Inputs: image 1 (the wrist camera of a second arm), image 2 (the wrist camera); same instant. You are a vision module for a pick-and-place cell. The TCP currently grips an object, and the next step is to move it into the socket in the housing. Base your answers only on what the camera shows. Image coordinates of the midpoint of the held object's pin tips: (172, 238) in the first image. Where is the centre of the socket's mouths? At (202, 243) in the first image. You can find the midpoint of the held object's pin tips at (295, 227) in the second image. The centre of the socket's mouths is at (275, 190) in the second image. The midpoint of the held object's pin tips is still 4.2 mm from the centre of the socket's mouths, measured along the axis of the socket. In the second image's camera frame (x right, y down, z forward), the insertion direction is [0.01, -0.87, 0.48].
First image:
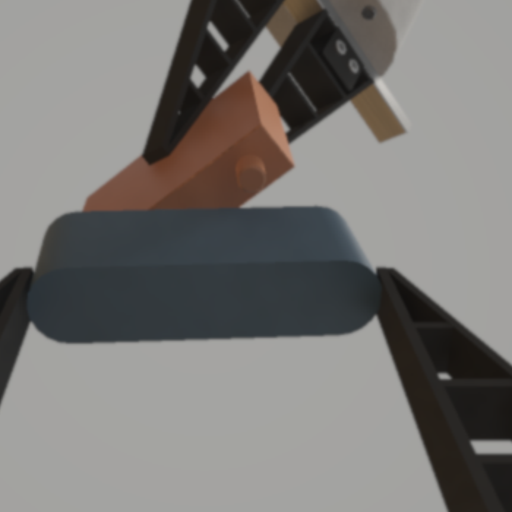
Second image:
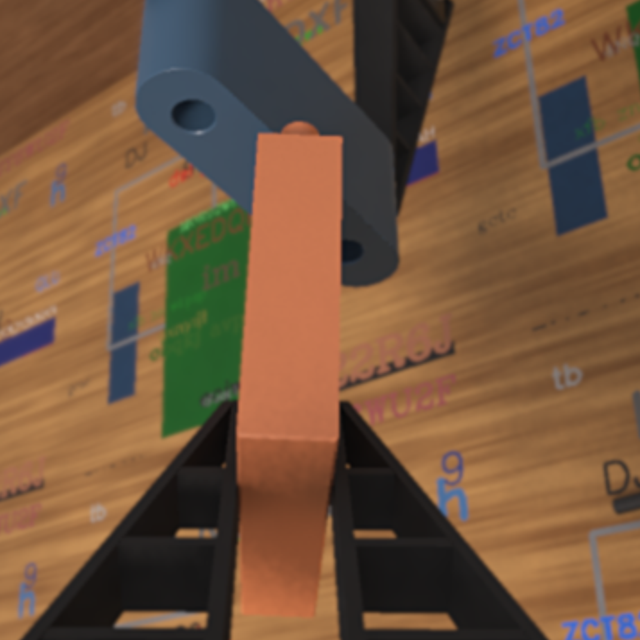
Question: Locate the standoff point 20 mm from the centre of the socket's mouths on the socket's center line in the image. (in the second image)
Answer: (274, 279)
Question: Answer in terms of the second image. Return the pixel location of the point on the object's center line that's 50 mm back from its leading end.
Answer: (285, 463)
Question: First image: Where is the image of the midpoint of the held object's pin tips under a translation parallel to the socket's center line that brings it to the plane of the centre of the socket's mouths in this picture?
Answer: (173, 245)
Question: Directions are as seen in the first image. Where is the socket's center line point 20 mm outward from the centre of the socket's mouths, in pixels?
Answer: (197, 210)
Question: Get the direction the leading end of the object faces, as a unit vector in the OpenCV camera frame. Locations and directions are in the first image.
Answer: [0.00, 0.44, -0.90]
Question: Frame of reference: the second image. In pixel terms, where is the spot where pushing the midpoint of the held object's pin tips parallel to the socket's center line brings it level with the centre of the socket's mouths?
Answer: (295, 210)
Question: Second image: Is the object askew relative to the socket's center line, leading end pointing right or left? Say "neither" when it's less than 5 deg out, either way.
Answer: neither
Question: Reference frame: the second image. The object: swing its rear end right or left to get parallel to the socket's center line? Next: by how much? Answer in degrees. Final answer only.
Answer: Right, 2 deg
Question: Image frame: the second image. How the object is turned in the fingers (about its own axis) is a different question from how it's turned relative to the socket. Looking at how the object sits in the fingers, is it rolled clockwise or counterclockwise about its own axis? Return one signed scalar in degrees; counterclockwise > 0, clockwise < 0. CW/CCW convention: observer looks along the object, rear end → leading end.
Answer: -1
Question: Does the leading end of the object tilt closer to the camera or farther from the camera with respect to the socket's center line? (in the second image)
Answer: Farther
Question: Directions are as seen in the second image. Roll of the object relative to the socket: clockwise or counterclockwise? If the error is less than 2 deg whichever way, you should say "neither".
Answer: Clockwise
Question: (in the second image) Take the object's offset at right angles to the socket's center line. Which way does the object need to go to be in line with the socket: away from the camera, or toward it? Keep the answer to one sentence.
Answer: It needs to go toward the camera.
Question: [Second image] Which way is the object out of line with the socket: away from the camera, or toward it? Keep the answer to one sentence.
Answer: It is out of line away from the camera.
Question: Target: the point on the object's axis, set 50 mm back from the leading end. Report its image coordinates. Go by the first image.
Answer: (178, 167)
